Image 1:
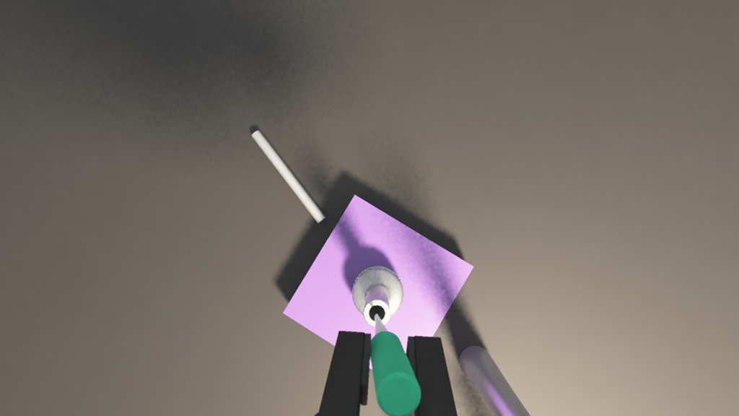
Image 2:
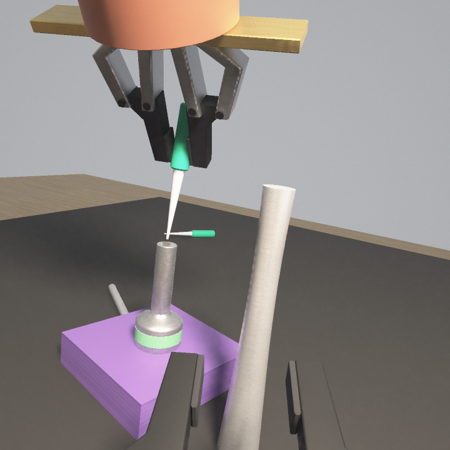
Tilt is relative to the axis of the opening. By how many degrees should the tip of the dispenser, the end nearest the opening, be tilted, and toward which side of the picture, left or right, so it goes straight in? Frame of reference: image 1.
4.4° to the right
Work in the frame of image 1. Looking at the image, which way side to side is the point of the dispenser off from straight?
Left
